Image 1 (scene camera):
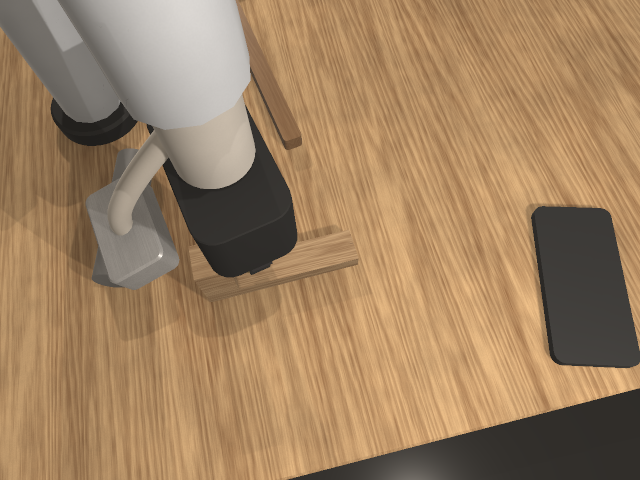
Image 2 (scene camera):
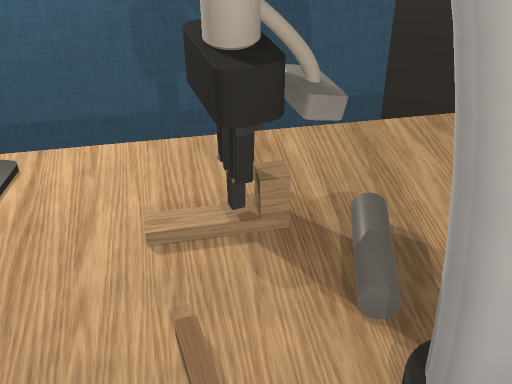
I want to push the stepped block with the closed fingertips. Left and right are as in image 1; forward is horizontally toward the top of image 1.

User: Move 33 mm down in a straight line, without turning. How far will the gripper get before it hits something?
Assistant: About 9 mm
